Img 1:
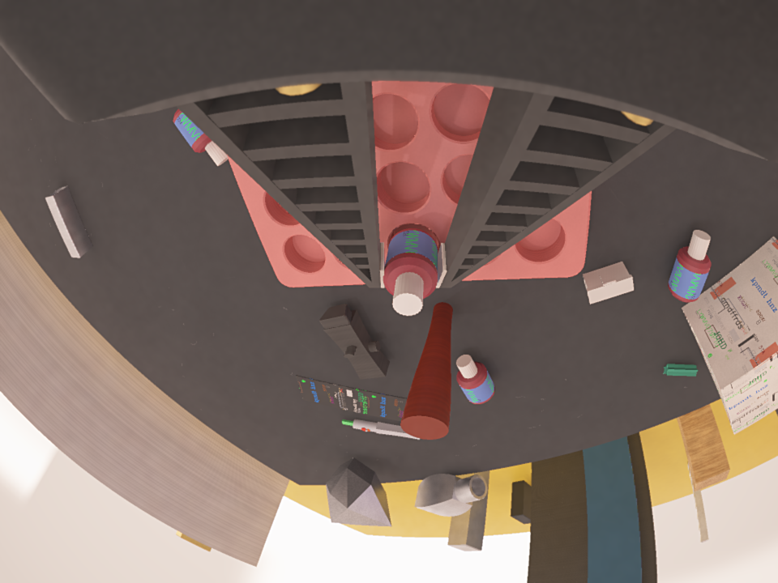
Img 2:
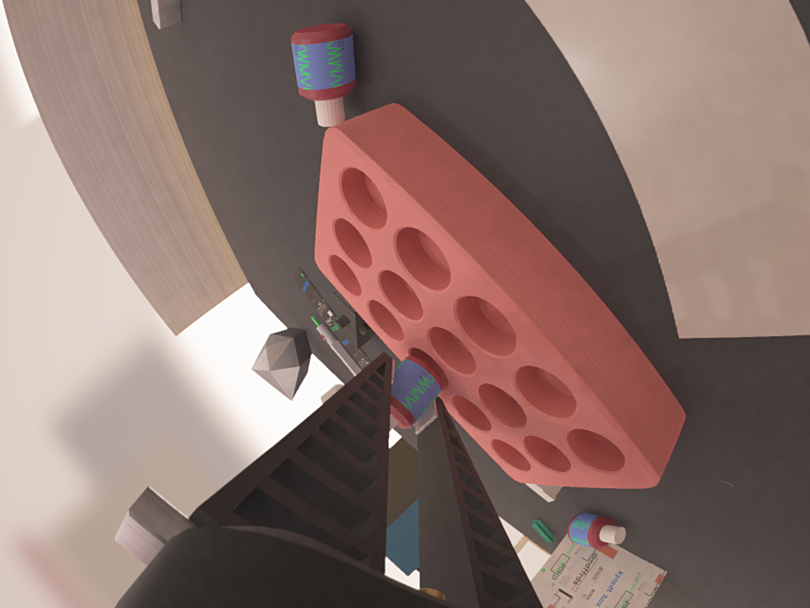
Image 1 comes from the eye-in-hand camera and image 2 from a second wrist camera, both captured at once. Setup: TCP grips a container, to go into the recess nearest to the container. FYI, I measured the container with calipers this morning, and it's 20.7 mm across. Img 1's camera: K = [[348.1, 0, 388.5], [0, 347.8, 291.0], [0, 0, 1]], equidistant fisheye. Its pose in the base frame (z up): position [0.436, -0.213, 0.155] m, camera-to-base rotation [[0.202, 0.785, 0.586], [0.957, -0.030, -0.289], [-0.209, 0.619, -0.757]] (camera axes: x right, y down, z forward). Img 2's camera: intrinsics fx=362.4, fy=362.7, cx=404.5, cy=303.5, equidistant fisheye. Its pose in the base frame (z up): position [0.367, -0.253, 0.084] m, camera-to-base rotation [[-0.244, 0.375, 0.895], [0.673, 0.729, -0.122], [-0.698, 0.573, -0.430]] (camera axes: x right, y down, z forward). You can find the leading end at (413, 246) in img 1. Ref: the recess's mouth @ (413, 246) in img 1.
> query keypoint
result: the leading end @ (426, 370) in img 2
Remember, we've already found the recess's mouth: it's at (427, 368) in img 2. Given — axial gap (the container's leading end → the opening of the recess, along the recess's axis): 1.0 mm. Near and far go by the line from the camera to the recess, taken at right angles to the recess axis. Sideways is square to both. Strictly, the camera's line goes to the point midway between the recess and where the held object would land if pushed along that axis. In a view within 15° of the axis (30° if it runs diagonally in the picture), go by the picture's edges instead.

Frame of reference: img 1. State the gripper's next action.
Tilt the container's rear end 6 degrees left, pivoting on its leading end. Move the container 0.5 mm away from the camera. Then slide it straight in.

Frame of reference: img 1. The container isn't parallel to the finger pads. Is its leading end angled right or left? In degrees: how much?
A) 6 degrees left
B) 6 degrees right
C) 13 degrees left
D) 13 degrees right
B
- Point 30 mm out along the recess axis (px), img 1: (401, 289)
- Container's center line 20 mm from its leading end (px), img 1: (410, 274)
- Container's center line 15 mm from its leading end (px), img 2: (404, 396)
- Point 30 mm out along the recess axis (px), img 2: (376, 416)
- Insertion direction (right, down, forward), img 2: [0.70, -0.57, 0.43]
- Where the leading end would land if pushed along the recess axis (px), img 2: (428, 368)
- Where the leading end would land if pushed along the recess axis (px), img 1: (413, 245)
